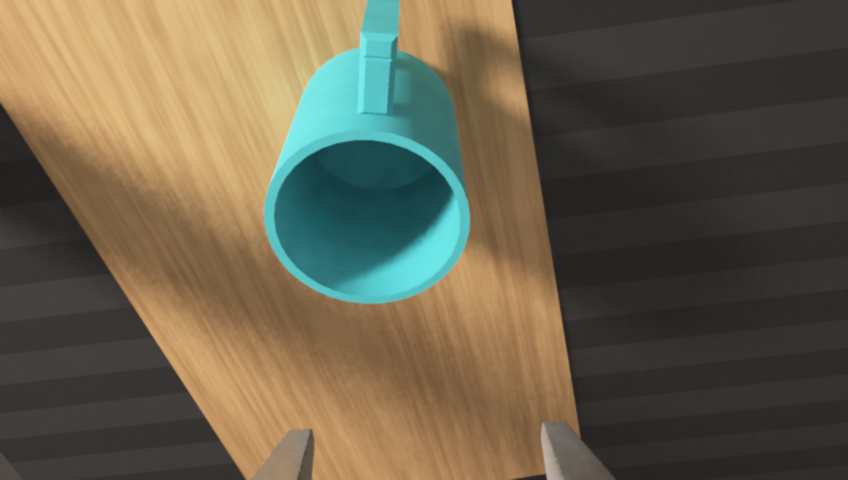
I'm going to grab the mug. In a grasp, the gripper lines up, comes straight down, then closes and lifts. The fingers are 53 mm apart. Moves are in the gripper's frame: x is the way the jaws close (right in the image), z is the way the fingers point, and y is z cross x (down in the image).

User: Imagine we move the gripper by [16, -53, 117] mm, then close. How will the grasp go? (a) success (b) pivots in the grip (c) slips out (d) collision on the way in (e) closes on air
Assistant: d
